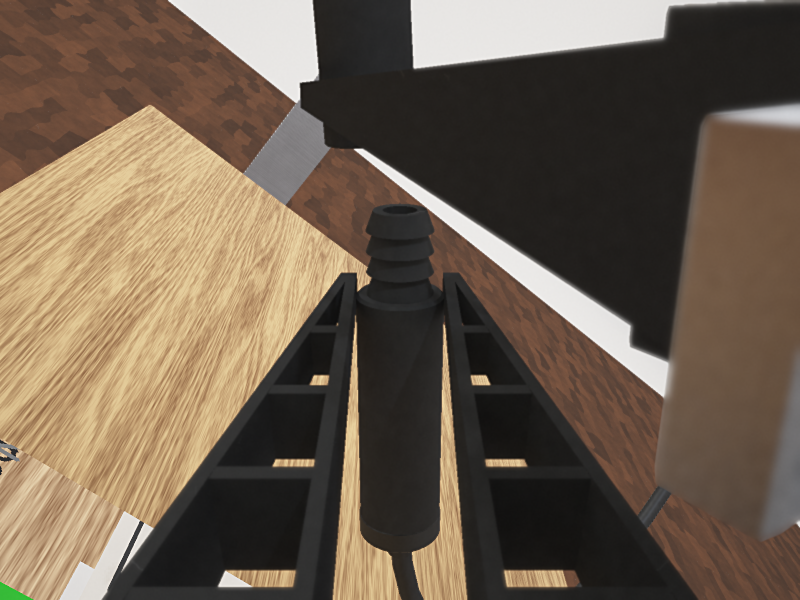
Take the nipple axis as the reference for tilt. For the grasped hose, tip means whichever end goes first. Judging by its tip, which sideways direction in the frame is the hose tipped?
Right
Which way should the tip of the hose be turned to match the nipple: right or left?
Left
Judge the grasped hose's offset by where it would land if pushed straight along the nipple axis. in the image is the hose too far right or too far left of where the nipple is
too far left
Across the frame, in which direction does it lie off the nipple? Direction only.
left
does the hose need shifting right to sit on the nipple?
yes
